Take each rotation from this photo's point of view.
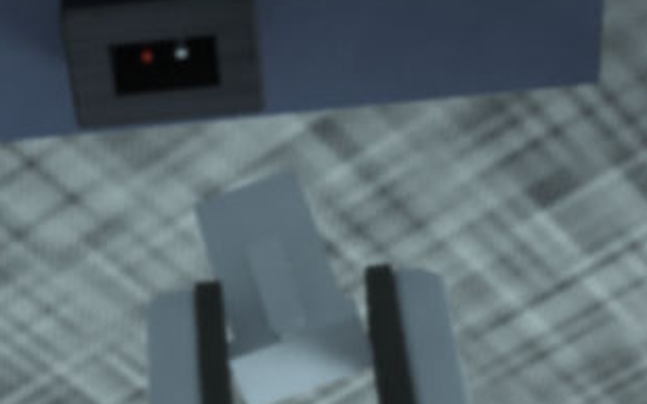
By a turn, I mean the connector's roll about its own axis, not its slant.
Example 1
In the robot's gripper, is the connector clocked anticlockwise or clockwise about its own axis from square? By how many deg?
anticlockwise, 12°
